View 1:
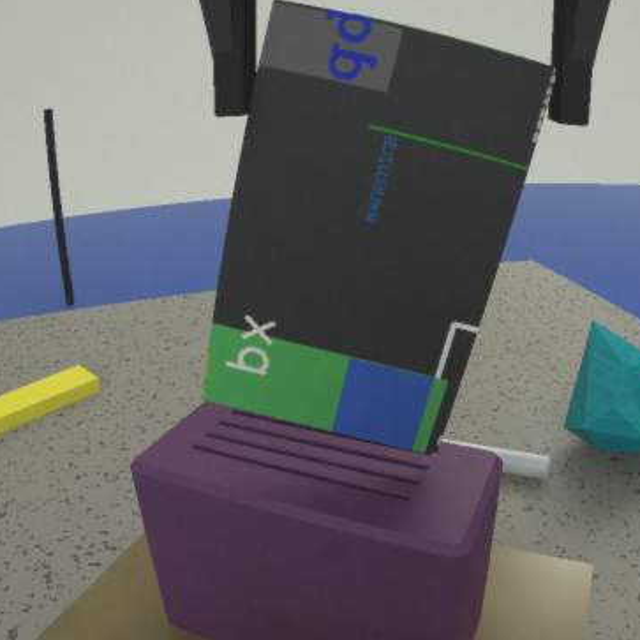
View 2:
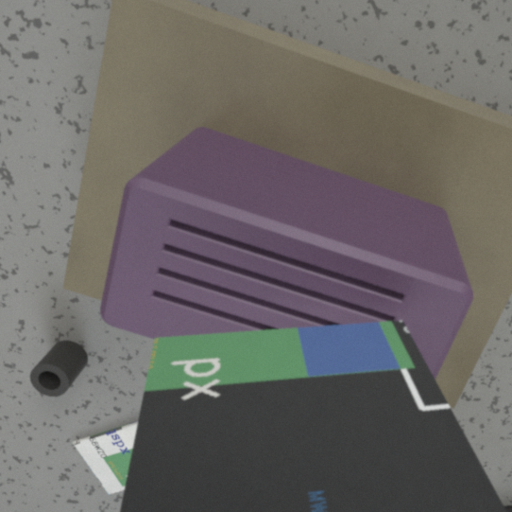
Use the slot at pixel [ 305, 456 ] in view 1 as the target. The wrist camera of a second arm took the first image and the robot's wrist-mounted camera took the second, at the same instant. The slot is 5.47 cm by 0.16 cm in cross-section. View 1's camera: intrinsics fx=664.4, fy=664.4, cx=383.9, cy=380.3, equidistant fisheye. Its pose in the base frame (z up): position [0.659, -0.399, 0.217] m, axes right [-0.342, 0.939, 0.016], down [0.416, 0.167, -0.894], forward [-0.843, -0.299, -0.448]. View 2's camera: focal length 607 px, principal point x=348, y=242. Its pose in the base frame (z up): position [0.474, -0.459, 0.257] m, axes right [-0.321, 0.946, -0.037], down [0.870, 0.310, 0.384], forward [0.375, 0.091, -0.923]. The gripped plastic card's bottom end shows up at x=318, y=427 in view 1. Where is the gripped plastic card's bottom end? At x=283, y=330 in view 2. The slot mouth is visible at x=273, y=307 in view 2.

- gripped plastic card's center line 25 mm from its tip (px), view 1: x=342, y=326
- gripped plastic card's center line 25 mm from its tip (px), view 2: x=295, y=399
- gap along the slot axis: 8.4 mm

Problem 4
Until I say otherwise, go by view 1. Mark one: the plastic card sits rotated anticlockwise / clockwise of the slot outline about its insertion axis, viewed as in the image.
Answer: anticlockwise

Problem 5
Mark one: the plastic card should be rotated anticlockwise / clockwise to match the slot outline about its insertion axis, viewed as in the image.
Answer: clockwise

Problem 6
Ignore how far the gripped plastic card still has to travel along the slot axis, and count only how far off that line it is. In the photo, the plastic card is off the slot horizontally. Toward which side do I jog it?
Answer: The left side

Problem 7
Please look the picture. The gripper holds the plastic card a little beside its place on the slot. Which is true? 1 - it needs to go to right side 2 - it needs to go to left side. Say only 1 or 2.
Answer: 2
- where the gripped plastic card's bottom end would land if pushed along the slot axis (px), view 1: x=319, y=459

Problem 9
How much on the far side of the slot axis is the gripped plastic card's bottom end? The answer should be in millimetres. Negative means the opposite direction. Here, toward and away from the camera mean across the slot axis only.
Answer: -1.5

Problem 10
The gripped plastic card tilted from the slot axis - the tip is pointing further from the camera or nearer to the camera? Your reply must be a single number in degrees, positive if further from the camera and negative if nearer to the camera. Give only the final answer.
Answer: 2

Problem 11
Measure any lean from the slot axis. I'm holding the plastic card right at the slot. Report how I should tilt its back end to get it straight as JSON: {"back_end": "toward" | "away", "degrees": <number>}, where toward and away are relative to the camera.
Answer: {"back_end": "away", "degrees": 2}
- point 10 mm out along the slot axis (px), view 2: x=266, y=329
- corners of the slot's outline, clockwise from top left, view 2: x=161, y=268, x=382, y=338, x=380, y=344, x=160, y=275

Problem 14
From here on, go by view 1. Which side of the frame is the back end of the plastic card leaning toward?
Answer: Right

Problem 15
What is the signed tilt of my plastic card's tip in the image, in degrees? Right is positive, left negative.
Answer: -13°
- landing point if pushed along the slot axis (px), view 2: x=288, y=311

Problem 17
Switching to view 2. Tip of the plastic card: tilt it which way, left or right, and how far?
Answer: 12° to the right

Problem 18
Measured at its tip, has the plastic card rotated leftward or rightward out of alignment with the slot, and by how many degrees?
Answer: Leftward, 12°
